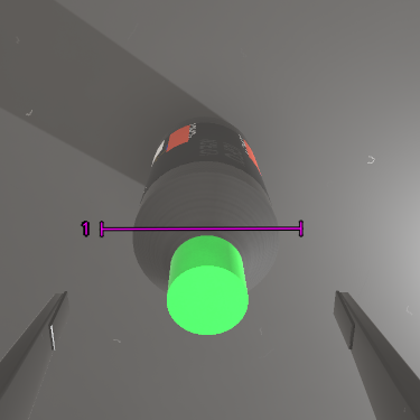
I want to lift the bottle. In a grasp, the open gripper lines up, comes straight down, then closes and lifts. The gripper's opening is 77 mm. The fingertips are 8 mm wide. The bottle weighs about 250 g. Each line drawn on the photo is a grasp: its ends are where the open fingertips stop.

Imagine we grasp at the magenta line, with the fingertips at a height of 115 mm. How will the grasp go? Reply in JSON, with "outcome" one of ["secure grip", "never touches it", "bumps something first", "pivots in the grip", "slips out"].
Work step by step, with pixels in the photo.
Open fingertips: (101, 229) and (301, 228)
Way in: clear.
The fingers overlap it by 26 mm from their tips.
They meet a corner or a slope.
That's too steep for friction to hold.
Answer: {"outcome": "slips out"}
